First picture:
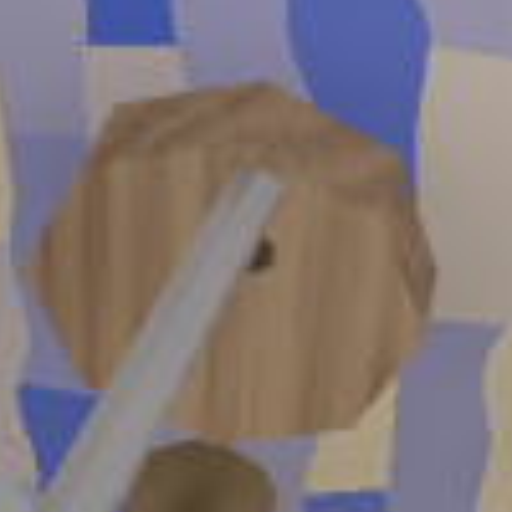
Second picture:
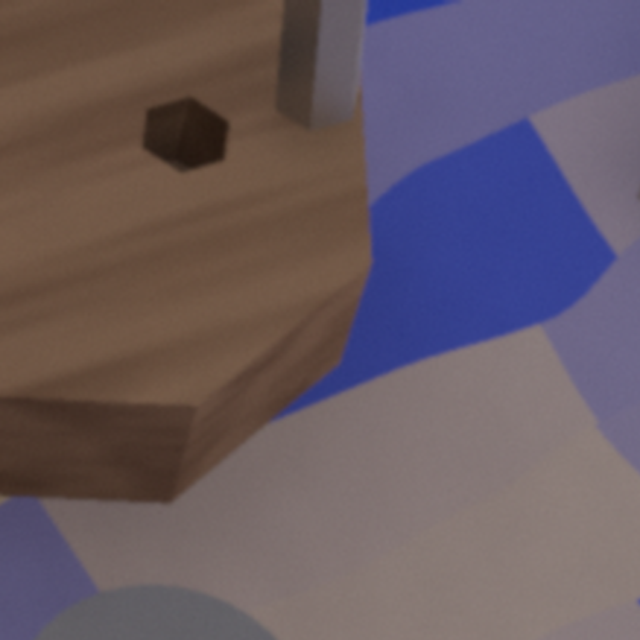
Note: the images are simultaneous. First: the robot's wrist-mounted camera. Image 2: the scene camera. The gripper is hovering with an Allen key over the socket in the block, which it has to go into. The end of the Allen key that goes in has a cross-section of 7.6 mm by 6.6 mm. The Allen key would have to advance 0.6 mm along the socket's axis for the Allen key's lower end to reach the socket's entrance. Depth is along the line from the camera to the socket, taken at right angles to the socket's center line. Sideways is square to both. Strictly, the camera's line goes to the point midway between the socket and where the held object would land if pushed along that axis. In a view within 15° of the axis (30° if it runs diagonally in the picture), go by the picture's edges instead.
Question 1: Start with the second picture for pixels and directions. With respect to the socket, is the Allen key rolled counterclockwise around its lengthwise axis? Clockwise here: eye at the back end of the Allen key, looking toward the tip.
no

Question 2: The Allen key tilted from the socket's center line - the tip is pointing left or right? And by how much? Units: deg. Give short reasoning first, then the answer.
Tip at (316, 101)
10 mm back along its center line: (323, 21)
If it were straight, that would be at (337, 29)
The difference has a component of 15.0 px left
At about 12.08 px/mm, that's 15.0 / 12.08 = 1.2 mm
Its back end leans asin(1.2 / 10) = 7° that way, so its tip points right
Answer: right, 7 degrees

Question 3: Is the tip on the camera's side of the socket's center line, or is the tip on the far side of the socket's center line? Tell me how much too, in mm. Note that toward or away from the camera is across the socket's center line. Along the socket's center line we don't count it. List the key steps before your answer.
The second picture: tip at (316, 101), socket at (185, 134)
The first picture: tip at (258, 186), socket at (247, 251)
Let g be the gap along the axis, d the offset away from the second picture's camera, and s the offset to the right in the second picture
s ≈ 9.9 mm
In the second picture it looks 5.2 mm out along the axis: 0.61 g + 0.79 d - 0.02 s = 5.2
In the first picture it looks -8.3 mm out along the axis: 0.66 g - 0.32 d - 0.68 s = -8.3
Solving: g = 0.7 mm, d = 6.3 mm
Answer: far side, 6.3 mm

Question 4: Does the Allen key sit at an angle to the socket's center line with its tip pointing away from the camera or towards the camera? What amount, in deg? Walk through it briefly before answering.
Tip at (316, 101)
10 mm back along its center line: (323, 21)
If it were straight, that would be at (337, 29)
The difference has a component of 5.5 px away from the camera
At about 9.49 px/mm, that's 5.5 / 9.49 = 0.6 mm
Its back end leans asin(0.6 / 10) = 3° that way, so its tip points towards the camera
Answer: towards, 3 degrees
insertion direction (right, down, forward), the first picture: [0.05, -0.54, 0.84]
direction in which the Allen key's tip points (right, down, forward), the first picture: [0.18, -0.57, 0.80]
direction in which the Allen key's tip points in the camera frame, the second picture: [0.07, 0.56, 0.83]
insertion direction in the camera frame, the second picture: [-0.03, 0.48, 0.88]
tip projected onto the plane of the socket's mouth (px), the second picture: (315, 105)
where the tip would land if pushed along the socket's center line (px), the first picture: (259, 183)
